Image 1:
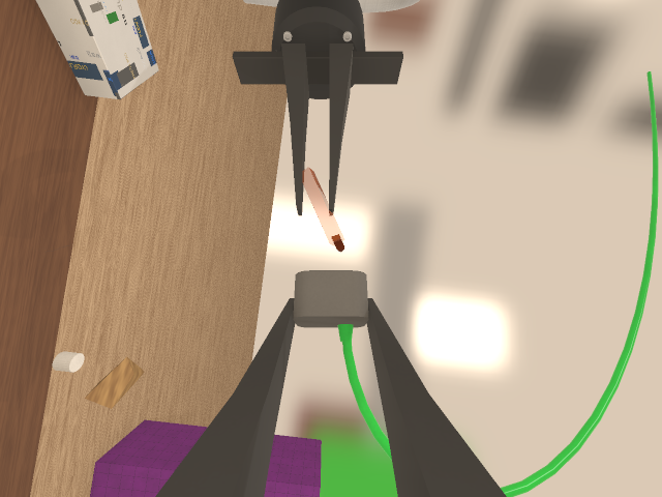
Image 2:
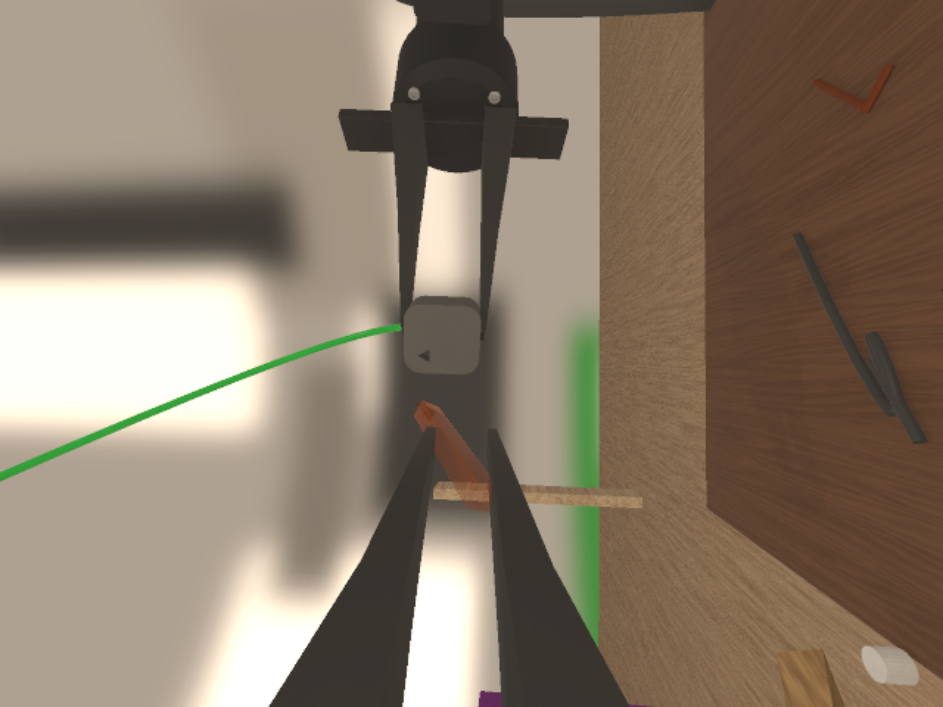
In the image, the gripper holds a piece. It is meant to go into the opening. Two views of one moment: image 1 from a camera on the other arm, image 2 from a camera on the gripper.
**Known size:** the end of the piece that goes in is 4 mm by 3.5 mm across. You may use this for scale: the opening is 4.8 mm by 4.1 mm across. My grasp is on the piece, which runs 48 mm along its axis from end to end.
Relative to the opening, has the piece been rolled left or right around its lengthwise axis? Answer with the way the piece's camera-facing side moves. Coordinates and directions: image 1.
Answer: left
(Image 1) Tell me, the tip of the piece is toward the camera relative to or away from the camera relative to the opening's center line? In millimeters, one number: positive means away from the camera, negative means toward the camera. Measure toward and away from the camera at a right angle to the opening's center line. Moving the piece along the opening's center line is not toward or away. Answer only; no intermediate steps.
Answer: 9.3
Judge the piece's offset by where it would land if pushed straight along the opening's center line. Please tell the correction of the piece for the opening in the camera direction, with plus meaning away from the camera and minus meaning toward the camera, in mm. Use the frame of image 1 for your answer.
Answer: -9.3 mm
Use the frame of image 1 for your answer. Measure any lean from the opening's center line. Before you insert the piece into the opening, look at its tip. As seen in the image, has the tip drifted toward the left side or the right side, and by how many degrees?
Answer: The right side, 22 degrees
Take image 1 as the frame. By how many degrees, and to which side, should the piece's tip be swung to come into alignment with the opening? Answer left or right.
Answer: 22 degrees, left
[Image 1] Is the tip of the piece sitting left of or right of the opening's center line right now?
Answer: left
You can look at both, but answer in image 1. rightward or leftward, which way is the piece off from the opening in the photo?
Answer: leftward
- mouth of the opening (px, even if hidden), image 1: (344, 285)
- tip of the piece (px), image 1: (341, 250)
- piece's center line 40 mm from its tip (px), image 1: (311, 184)
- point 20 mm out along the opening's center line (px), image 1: (343, 240)
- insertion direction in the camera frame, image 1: [0.00, 0.92, -0.40]
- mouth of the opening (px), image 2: (425, 355)
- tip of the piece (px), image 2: (422, 404)
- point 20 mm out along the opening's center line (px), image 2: (419, 377)
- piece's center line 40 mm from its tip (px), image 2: (470, 477)
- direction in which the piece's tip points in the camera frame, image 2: [-0.38, -0.31, 0.87]
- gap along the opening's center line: 19.1 mm
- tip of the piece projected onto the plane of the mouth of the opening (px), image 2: (427, 381)
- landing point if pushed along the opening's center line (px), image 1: (342, 291)
